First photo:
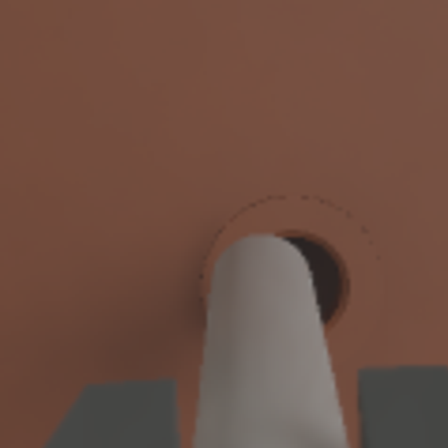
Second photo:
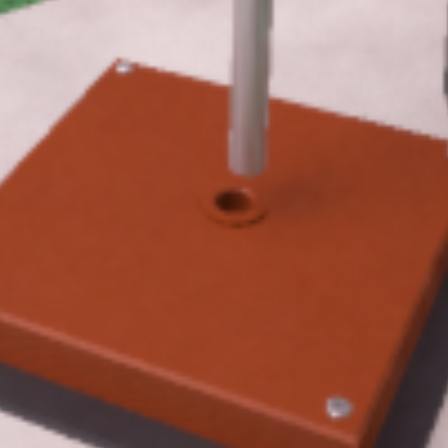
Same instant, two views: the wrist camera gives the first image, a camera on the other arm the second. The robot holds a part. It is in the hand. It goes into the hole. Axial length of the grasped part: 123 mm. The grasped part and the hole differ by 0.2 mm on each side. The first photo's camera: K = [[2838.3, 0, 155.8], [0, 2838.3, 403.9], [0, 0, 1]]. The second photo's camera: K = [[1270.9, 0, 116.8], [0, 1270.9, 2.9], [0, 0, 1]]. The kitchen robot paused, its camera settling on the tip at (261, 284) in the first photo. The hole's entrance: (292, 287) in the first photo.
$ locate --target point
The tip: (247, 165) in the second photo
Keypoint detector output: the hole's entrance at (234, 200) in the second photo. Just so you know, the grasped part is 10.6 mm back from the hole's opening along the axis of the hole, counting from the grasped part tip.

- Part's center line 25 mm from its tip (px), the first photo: (263, 322)
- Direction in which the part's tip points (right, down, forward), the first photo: [0.03, -0.15, 0.99]
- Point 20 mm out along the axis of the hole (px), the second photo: (236, 125)
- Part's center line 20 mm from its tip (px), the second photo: (250, 85)
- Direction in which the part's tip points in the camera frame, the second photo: [0.02, 0.89, 0.46]
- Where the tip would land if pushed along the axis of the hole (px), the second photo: (246, 204)
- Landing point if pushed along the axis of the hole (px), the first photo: (260, 276)

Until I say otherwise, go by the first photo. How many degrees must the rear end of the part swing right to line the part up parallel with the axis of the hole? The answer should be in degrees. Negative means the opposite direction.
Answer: 0

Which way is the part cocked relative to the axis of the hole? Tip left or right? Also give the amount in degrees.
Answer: 0°

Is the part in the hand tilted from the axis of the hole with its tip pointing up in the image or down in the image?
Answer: Up

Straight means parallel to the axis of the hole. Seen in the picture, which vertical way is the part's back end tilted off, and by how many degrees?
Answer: Down, 2°

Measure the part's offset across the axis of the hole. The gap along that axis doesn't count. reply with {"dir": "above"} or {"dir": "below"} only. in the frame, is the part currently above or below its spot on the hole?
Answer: {"dir": "above"}

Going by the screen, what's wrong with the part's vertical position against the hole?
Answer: It's high

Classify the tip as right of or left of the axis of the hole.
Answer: Left

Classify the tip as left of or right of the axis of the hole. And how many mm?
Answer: 3 mm left

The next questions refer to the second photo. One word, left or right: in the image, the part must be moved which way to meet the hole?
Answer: left

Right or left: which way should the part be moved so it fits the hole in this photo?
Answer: left
